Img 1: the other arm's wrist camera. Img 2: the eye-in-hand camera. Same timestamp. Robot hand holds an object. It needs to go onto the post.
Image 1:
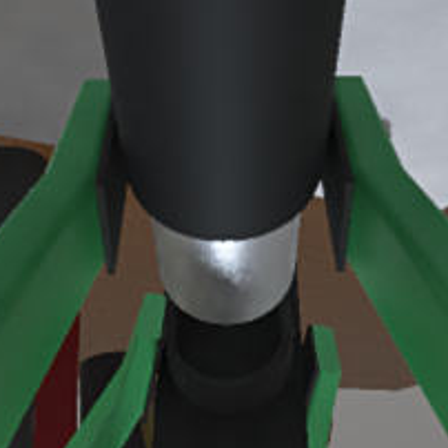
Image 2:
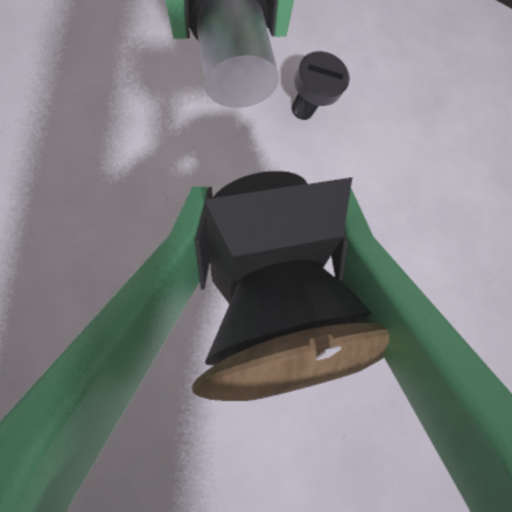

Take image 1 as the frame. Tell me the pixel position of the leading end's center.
(227, 323)
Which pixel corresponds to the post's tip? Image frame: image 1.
(226, 259)
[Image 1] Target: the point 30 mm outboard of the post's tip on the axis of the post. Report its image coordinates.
(228, 330)
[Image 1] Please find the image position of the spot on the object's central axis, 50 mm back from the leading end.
(236, 411)
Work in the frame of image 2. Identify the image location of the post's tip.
(242, 83)
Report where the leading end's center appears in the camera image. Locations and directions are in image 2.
(259, 197)
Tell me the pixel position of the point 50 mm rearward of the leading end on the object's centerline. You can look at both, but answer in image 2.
(302, 374)
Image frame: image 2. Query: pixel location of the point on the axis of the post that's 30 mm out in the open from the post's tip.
(256, 157)
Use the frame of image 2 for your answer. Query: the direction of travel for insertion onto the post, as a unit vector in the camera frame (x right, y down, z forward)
[-0.18, -0.86, 0.47]
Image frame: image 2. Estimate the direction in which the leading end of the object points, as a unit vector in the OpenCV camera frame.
[-0.23, -0.83, 0.50]
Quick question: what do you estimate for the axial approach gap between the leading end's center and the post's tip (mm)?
40.6 mm
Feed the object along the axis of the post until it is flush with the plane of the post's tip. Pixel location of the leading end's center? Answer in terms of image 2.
(240, 96)
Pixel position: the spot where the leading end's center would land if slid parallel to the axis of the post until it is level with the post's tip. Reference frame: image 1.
(225, 229)
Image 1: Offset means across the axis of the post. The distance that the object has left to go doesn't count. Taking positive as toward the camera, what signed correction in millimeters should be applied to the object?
+6.5 mm
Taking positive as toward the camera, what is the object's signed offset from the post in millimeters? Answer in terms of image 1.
-6.5 mm
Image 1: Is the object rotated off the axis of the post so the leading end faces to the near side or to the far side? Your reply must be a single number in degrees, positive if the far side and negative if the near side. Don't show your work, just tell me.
3
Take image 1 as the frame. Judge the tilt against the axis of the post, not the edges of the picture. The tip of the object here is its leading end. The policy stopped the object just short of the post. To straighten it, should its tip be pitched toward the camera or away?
Its tip should be pitched toward the camera.
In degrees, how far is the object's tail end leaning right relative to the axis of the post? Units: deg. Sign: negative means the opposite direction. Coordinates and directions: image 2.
3
